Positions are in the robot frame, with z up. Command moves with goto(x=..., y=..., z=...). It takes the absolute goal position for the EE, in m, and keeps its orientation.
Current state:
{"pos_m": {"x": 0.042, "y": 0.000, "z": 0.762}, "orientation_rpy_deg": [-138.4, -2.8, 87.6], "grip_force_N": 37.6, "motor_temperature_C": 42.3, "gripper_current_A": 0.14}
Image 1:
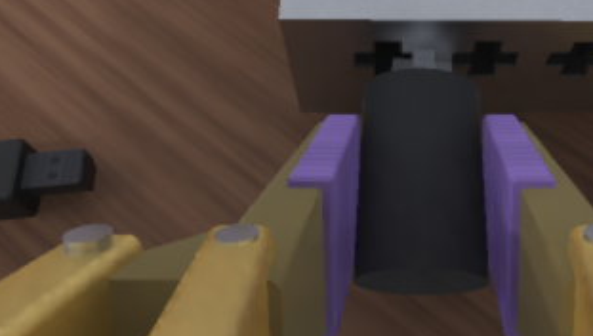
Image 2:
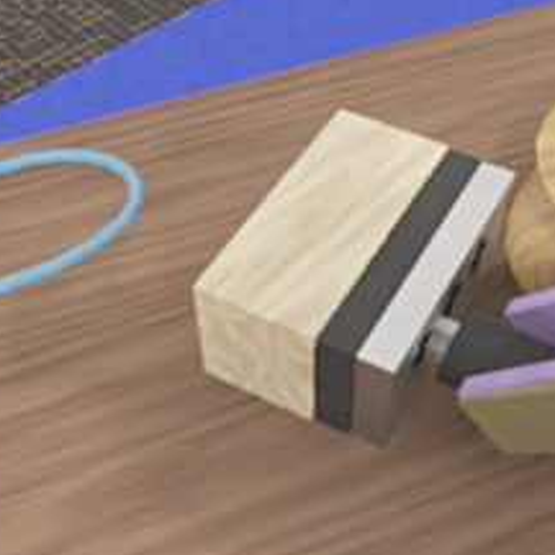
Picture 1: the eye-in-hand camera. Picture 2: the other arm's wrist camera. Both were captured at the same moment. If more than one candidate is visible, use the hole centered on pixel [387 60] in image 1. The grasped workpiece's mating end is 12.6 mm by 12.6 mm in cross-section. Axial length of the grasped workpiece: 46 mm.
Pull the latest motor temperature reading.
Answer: 42.3 C
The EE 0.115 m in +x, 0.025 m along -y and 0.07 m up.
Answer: goto(x=0.157, y=-0.025, z=0.832)
